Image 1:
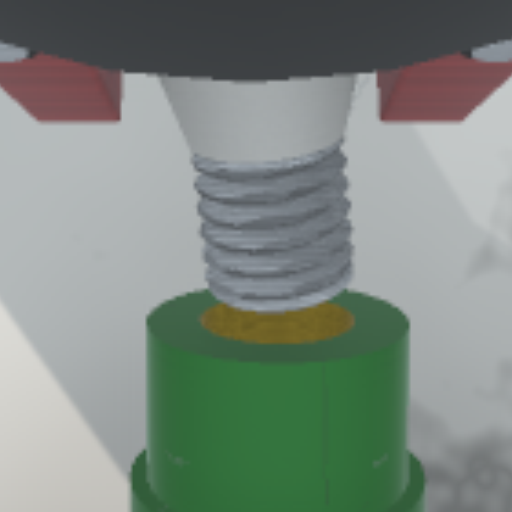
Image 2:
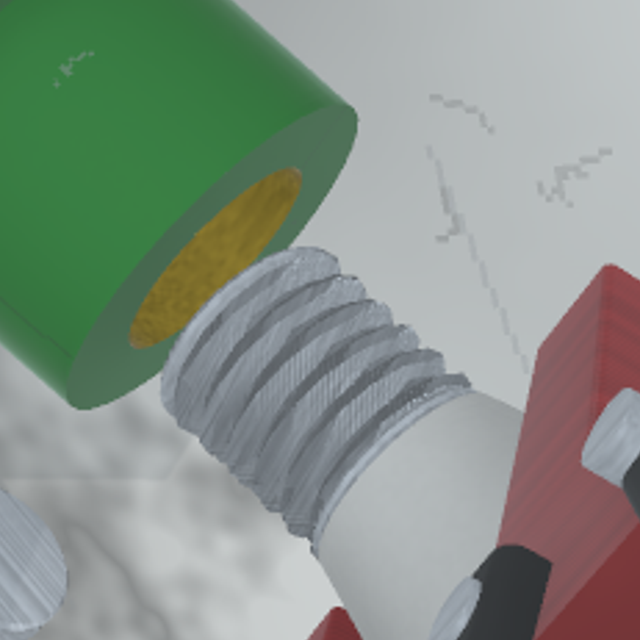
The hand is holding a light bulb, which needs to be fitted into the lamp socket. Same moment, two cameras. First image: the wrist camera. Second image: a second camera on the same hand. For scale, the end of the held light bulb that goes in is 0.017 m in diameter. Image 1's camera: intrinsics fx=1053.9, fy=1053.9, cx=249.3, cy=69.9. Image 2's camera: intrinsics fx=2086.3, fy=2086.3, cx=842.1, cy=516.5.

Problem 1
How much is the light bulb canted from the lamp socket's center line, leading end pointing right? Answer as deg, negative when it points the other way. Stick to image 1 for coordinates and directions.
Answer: 5

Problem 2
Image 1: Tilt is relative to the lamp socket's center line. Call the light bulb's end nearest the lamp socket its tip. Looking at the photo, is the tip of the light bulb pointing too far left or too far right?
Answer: It's pointing too far right.

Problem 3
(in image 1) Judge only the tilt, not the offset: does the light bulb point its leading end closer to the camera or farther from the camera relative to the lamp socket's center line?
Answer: farther

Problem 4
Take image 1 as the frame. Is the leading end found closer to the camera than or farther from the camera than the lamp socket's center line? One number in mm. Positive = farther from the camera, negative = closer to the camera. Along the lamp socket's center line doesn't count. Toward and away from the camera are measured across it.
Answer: -3.9

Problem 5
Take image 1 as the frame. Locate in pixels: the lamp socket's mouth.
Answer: (277, 318)

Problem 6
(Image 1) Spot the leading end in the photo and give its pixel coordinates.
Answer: (280, 279)

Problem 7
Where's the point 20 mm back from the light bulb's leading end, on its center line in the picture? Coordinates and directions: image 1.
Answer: (263, 108)

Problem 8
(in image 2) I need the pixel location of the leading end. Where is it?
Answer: (245, 329)

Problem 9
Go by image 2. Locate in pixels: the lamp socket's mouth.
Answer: (217, 258)

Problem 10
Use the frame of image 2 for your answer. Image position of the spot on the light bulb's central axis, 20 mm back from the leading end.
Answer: (437, 510)

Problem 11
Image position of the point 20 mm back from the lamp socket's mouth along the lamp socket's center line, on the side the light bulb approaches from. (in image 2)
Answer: (419, 438)

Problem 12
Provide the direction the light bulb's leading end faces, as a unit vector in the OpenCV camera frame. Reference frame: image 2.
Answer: [-0.73, -0.66, 0.16]

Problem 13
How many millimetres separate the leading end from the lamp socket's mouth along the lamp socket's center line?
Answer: 5.7 mm

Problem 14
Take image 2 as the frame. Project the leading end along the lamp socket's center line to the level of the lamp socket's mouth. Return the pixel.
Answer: (185, 276)

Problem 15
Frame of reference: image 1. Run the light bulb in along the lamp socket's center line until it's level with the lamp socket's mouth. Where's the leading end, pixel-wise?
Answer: (280, 329)
